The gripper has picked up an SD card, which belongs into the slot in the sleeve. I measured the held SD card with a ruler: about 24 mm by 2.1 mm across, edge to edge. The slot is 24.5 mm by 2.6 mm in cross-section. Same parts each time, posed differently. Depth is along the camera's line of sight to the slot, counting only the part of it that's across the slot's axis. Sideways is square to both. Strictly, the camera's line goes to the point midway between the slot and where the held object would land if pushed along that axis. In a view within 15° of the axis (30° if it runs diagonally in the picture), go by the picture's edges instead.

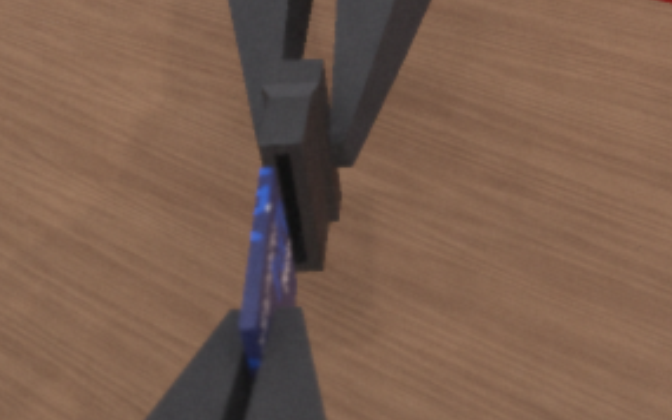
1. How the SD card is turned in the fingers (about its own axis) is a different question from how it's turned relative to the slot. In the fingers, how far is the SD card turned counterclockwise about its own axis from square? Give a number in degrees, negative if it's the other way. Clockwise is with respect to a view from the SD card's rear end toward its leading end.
+0.8
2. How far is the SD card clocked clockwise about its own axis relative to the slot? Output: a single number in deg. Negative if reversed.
-0.8
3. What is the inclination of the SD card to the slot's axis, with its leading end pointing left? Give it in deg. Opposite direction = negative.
+3.7
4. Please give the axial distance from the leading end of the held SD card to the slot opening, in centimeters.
1.19 cm

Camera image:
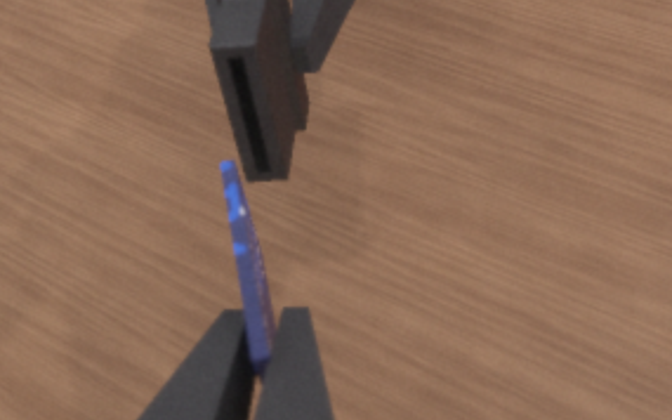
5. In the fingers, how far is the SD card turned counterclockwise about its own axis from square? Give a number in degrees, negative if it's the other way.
-1.4
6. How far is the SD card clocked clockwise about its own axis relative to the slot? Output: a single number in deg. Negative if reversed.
+1.6
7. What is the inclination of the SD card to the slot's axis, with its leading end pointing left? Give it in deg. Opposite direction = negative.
+16.9
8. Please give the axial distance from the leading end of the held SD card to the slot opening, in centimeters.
1.71 cm

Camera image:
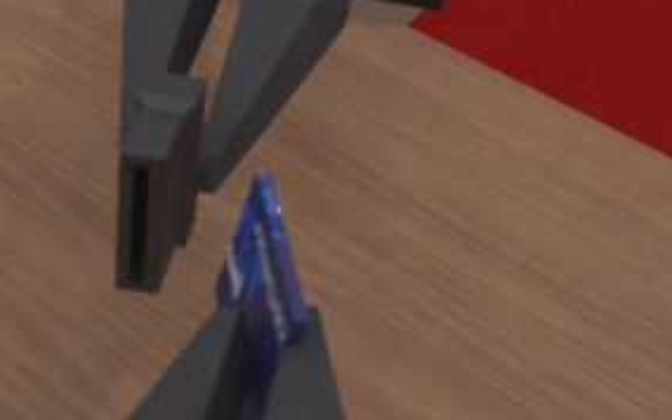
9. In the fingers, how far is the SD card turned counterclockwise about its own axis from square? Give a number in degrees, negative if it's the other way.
-26.0
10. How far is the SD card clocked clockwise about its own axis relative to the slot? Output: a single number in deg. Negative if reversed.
+11.2
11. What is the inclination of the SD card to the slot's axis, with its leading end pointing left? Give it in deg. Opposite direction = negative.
+16.8
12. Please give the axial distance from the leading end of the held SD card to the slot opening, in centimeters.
0.66 cm

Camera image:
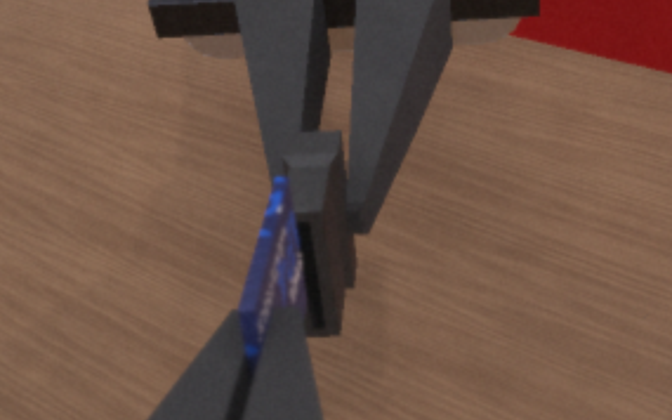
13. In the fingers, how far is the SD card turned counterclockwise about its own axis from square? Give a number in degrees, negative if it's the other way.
0.0
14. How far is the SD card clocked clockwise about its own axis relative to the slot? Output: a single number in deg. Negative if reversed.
+0.3
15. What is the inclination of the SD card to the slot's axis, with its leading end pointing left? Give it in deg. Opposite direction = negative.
-0.6
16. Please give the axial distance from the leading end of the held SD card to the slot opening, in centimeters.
1.15 cm

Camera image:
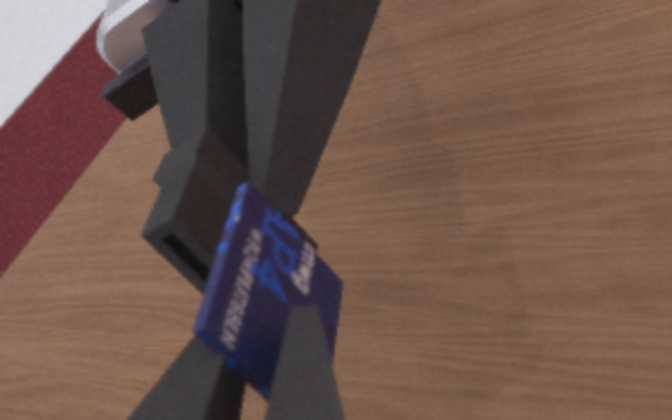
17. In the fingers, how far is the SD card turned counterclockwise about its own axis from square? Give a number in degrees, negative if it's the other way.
+31.3
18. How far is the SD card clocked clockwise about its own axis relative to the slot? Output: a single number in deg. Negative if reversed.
+0.6
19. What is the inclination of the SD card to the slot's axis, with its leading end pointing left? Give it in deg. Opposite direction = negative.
0.0
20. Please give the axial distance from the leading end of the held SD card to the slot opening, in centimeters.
0.08 cm

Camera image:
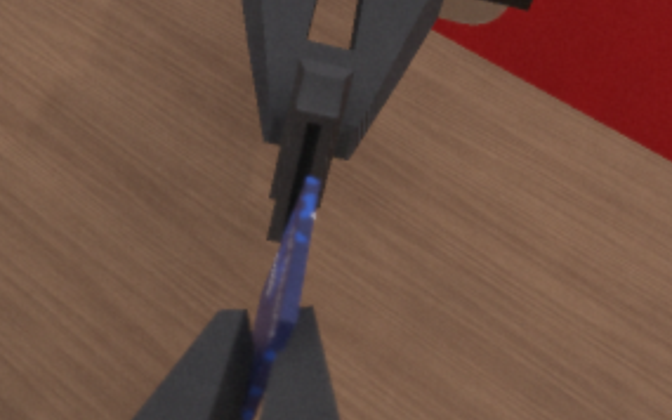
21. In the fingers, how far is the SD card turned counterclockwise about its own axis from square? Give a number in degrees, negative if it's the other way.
-25.0
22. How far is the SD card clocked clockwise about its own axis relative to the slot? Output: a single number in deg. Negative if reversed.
+7.0
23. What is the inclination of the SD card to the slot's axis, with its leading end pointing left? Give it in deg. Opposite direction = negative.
0.0
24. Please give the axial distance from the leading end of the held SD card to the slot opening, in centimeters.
1.93 cm

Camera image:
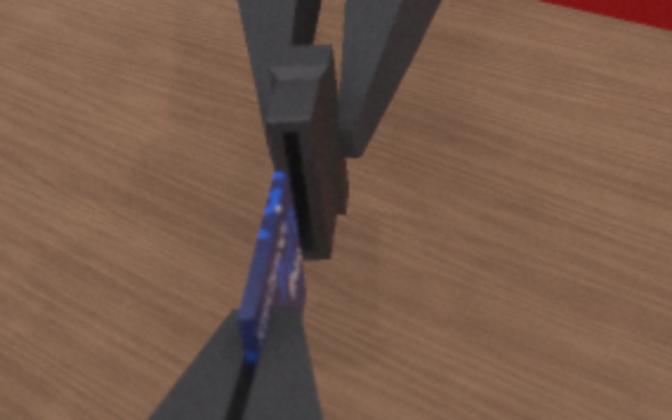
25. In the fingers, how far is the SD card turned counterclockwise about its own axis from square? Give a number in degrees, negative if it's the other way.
0.0
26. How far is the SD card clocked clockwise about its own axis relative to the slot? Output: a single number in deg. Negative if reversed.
0.0
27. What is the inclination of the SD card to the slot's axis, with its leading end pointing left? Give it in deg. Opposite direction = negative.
0.0
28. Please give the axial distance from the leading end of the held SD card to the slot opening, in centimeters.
1.11 cm
